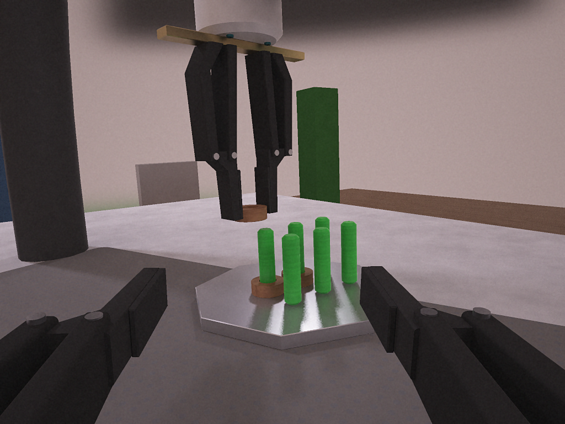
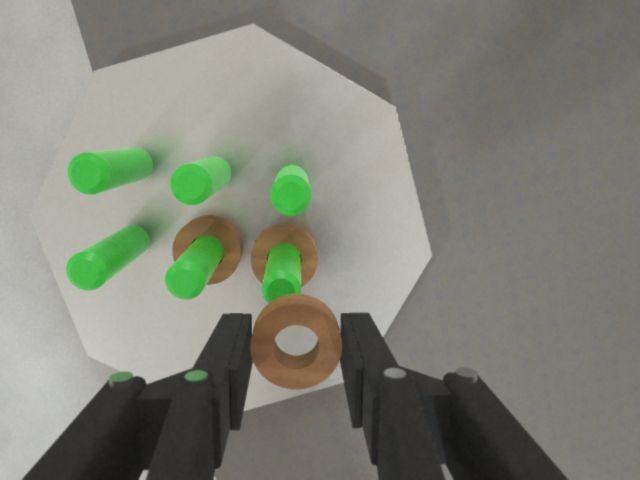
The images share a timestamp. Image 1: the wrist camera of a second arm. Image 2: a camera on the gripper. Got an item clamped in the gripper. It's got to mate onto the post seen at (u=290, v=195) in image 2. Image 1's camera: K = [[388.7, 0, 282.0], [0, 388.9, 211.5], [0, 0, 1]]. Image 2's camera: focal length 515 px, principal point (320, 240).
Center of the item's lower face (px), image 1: (250, 219)
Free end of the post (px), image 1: (290, 235)
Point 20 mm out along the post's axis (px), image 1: (289, 206)
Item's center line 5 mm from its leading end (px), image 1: (249, 212)
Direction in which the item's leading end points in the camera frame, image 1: [0.04, 0.99, 0.17]
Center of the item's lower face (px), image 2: (296, 334)
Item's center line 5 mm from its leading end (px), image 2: (296, 341)
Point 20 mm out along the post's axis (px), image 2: (290, 205)
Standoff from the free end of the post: 7 mm
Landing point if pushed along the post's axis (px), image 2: (296, 326)
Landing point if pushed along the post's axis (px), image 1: (250, 228)
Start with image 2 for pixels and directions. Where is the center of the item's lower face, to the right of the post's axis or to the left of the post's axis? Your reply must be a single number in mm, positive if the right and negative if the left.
1
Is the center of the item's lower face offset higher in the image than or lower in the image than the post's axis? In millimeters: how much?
Lower, 42 mm
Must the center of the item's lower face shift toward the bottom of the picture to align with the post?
No
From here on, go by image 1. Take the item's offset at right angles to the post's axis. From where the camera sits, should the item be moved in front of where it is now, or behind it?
in front
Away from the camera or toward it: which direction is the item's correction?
Toward the camera.
